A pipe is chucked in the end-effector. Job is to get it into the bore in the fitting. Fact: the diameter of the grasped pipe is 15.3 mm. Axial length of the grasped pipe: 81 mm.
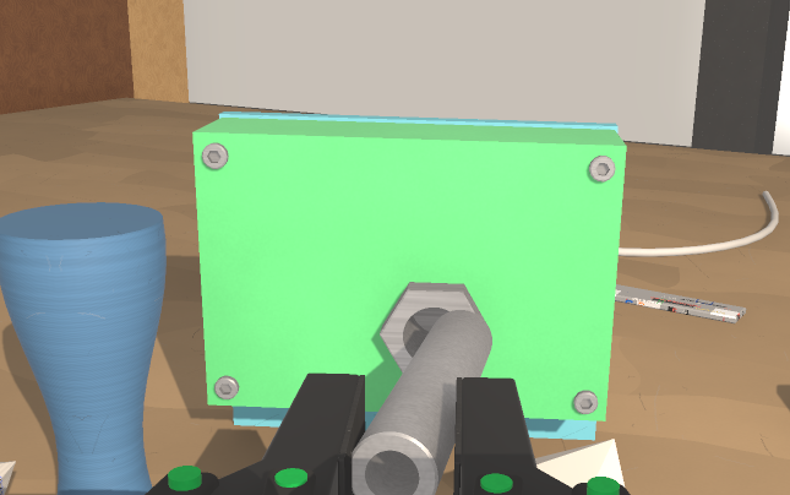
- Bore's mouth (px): [434, 337]
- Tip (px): [461, 340]
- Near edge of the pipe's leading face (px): [466, 310]
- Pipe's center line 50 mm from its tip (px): [425, 410]
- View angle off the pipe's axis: 18°
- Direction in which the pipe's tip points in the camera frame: [0.14, -0.23, 0.96]
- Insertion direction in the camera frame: [0.04, -0.30, 0.95]
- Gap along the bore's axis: 4.6 mm
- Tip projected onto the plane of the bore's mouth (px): [462, 333]
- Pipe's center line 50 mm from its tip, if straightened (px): [451, 429]

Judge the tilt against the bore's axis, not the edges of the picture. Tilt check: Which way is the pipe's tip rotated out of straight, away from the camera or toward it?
The tip is rotated 3° away from the camera.

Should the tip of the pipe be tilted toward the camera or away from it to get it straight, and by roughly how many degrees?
Toward the camera, 3°

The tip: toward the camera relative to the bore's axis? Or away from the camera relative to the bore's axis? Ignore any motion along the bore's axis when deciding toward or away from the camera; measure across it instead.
Toward

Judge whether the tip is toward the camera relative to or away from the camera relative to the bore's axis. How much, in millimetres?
Toward, 2.0 mm

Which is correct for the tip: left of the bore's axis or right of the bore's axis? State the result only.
Right

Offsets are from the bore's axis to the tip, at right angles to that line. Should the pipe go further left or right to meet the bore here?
left

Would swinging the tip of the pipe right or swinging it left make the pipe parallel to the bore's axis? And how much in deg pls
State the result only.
Left, 6°

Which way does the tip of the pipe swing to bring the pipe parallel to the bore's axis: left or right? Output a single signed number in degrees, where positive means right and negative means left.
-6
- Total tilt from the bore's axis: 7°
